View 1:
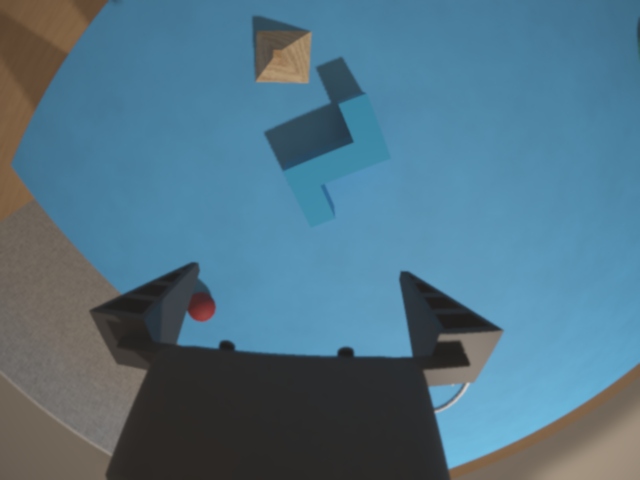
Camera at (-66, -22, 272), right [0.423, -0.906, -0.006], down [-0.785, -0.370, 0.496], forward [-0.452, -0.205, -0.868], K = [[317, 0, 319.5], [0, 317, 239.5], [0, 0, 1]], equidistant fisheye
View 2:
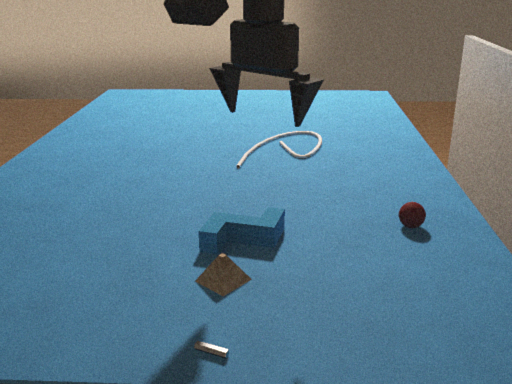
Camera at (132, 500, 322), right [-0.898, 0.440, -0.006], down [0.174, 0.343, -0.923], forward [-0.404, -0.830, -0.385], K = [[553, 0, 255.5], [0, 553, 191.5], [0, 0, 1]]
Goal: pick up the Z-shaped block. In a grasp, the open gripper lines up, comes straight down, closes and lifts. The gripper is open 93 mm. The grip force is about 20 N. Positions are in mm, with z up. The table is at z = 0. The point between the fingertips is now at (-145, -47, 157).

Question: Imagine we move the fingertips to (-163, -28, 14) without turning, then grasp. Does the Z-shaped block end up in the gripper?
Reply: Yes

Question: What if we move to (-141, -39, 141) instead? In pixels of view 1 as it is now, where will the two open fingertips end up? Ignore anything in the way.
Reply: (195, 237) and (383, 244)

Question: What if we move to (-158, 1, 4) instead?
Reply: (205, 161) and (306, 162)

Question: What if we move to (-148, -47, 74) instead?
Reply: (237, 201) and (372, 206)

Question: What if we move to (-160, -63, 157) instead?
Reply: (222, 300) and (408, 307)

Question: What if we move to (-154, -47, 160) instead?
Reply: (193, 284) and (390, 293)

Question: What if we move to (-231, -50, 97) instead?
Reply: (204, 306) and (324, 313)

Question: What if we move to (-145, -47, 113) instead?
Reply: (223, 224) and (384, 230)

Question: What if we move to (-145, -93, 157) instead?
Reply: (289, 301) and (469, 303)
